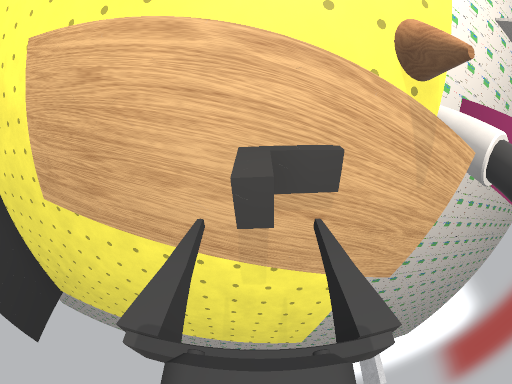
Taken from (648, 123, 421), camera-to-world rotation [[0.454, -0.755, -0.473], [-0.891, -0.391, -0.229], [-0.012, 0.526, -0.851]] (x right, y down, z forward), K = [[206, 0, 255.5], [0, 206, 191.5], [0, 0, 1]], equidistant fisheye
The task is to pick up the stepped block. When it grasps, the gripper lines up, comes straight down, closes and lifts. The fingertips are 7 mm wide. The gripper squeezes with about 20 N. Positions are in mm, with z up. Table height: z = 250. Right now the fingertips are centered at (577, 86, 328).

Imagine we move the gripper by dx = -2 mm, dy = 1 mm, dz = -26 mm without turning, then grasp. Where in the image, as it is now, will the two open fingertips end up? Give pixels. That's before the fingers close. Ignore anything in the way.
(210, 200) and (303, 200)

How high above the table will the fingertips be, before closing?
51 mm

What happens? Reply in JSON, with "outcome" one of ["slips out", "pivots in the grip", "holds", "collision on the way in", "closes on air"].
{"outcome": "holds"}

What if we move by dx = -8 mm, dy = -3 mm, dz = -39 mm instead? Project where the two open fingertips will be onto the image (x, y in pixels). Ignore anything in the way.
(214, 198) and (299, 198)

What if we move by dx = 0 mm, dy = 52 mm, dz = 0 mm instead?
(128, 188) and (235, 188)

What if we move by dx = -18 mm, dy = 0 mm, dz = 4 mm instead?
(194, 244) and (298, 245)

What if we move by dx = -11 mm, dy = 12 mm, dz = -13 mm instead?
(187, 214) and (285, 214)

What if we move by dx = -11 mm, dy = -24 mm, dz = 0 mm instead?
(233, 246) and (332, 244)

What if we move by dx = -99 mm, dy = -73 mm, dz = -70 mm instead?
(247, 260) and (301, 259)

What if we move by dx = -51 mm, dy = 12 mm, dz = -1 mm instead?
(171, 259) and (258, 263)

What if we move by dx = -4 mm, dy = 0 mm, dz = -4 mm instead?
(203, 222) and (309, 222)
